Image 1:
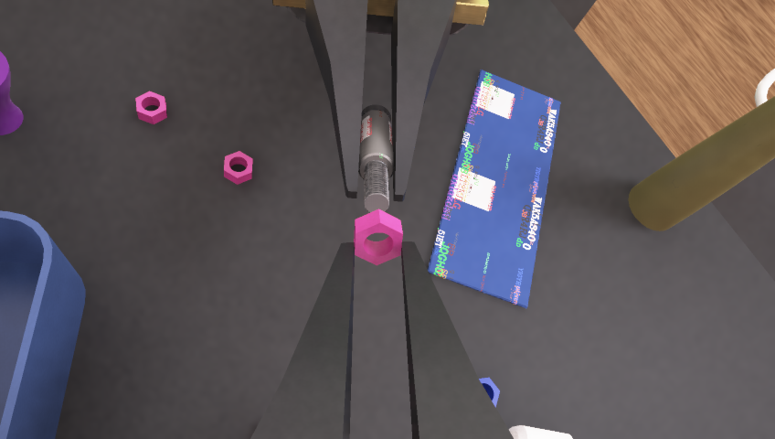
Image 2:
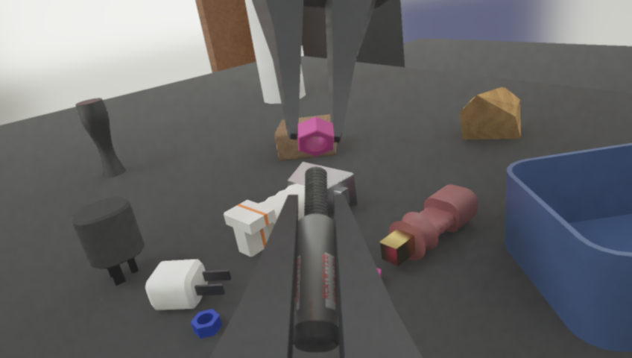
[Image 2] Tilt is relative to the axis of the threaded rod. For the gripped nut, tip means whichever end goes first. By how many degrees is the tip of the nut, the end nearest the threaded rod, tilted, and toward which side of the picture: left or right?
3° to the right

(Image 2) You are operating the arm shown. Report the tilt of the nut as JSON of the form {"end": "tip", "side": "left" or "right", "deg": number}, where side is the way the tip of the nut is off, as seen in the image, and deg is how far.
{"end": "tip", "side": "right", "deg": 3}

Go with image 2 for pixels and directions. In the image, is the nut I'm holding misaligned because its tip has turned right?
Yes
